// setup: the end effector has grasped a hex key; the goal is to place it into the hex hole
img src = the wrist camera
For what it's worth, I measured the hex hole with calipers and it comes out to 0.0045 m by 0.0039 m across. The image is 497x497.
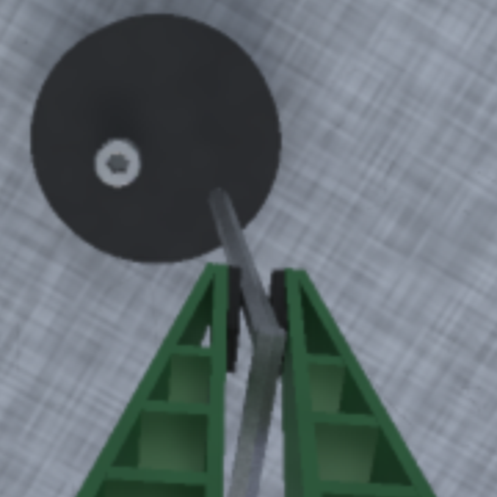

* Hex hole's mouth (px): [117, 164]
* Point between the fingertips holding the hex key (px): [253, 289]
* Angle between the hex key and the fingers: 16.8 degrees
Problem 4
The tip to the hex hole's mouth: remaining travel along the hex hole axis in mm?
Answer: Unclear from nearly end-on: roughly 0 to 16 mm. A side view would settle it.
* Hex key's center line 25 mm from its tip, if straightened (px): [217, 225]
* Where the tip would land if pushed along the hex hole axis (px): [218, 196]
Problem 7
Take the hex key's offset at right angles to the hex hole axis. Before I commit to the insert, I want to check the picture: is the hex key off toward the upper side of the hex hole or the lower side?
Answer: It's off toward the lower side in the picture.
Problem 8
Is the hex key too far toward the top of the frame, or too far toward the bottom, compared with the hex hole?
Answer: Too far toward the bottom
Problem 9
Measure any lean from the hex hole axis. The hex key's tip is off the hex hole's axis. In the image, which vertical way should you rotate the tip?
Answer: Down
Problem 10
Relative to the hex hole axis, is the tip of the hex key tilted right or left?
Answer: Left
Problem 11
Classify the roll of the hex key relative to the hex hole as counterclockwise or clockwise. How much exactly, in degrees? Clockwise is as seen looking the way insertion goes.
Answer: Unclear from this view: somewhere between 12.0 degrees clockwise and 20.0 degrees counterclockwise. A closer look or another angle would help.
